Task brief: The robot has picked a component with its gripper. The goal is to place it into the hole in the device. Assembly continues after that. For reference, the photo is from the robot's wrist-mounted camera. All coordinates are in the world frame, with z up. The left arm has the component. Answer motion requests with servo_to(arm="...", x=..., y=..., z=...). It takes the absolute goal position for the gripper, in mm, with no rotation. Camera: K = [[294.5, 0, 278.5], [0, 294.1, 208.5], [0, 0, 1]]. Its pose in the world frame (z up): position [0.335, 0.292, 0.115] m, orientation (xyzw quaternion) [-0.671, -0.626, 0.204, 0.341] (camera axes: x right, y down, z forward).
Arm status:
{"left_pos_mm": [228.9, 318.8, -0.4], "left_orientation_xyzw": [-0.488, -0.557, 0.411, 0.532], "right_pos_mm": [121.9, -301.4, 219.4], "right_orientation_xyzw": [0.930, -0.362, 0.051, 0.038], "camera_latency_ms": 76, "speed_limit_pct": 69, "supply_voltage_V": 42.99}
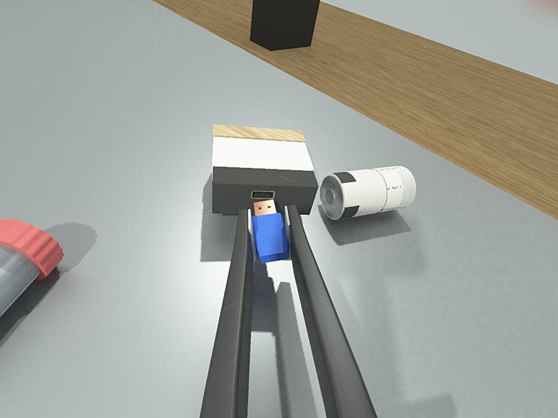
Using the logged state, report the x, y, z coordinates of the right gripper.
[121.9, -301.4, 219.4]

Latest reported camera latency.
76 ms
